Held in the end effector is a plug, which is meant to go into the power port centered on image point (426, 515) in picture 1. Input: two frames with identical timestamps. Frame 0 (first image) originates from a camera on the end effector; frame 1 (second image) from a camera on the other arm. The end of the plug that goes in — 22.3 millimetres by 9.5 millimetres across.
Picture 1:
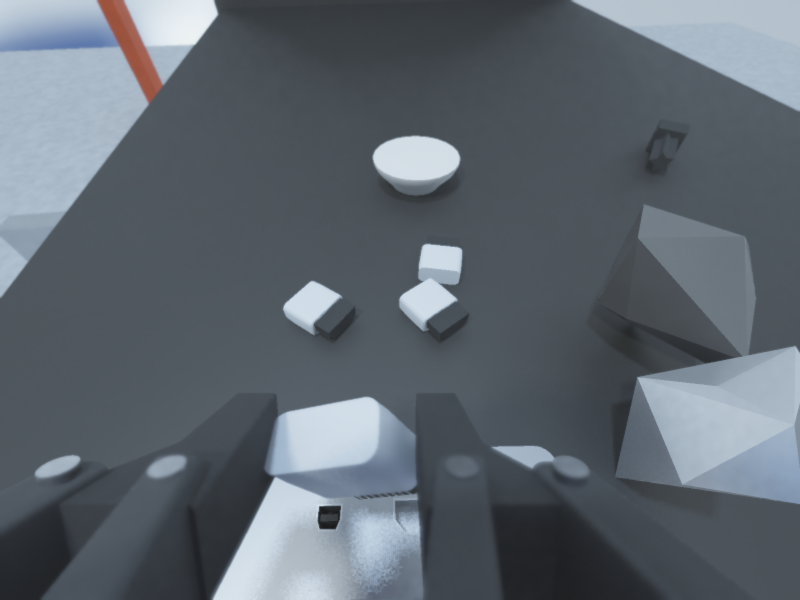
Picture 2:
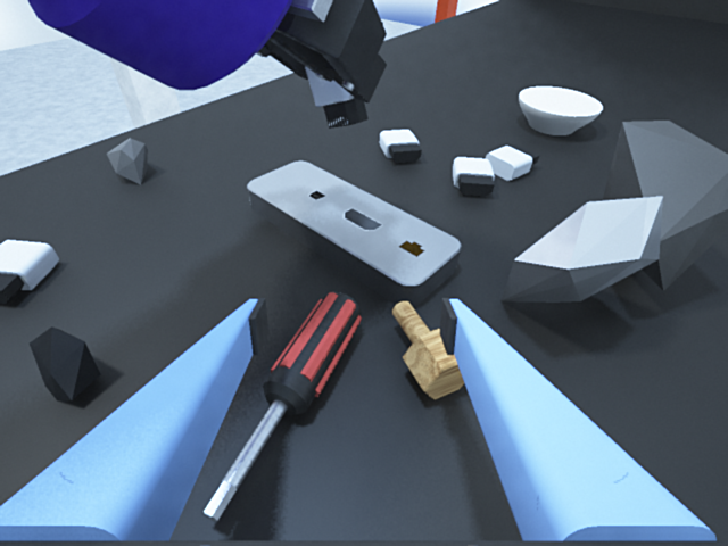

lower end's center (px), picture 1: [387, 476]
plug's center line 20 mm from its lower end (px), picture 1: [351, 454]
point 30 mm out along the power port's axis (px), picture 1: [431, 497]
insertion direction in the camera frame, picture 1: [0.00, 0.65, 0.76]
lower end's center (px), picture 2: [346, 124]
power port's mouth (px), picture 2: [360, 220]
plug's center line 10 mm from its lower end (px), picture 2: [340, 102]
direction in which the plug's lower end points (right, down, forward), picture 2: [0.25, 0.86, 0.45]
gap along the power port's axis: 50.0 mm
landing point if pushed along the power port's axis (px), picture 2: [345, 210]
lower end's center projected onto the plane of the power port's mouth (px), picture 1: [391, 512]

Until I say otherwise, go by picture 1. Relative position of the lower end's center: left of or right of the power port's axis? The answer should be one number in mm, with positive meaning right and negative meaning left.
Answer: -12.9

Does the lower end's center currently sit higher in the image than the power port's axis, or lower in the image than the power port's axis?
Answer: higher

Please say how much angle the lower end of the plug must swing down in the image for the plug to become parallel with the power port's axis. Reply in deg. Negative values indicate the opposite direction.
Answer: -0.3

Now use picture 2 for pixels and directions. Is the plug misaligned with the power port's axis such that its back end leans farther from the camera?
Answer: yes

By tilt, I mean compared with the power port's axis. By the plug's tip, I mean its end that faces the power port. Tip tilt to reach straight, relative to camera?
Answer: 16.3° away from the camera.

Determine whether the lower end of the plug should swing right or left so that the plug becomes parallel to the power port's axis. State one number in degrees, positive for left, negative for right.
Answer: 16.0

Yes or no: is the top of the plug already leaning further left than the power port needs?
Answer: yes
